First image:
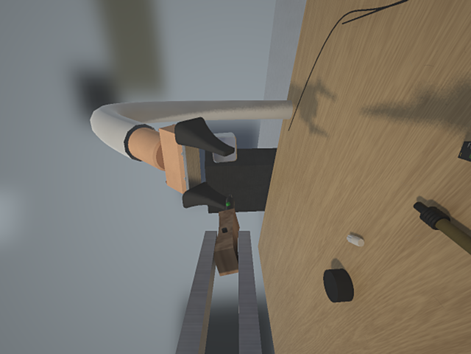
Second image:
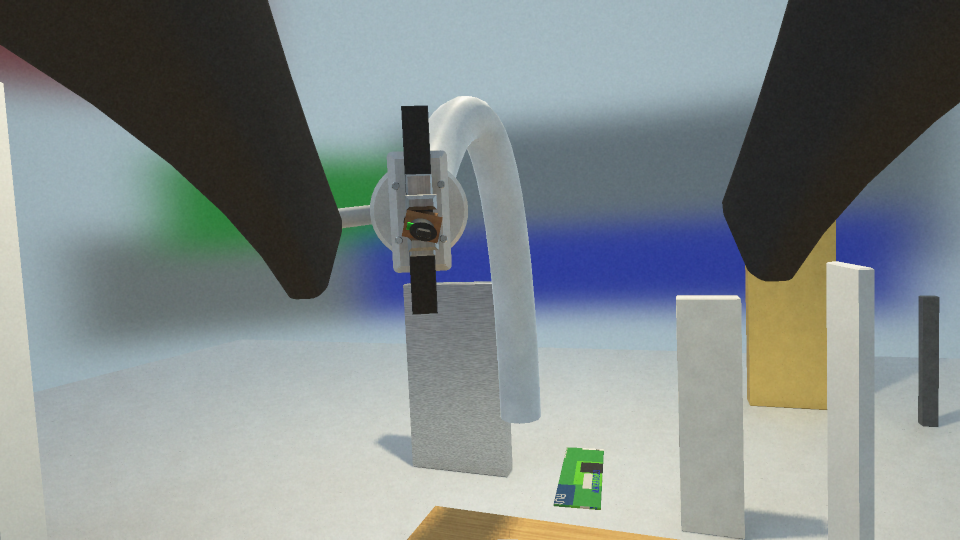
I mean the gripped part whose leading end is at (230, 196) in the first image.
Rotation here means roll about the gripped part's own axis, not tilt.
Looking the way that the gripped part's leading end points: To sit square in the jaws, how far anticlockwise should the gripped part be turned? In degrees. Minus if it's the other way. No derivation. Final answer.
-14.4

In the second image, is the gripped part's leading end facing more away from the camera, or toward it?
toward

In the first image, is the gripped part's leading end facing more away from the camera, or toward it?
away

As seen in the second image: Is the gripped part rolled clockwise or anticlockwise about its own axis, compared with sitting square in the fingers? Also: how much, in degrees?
14.4° clockwise
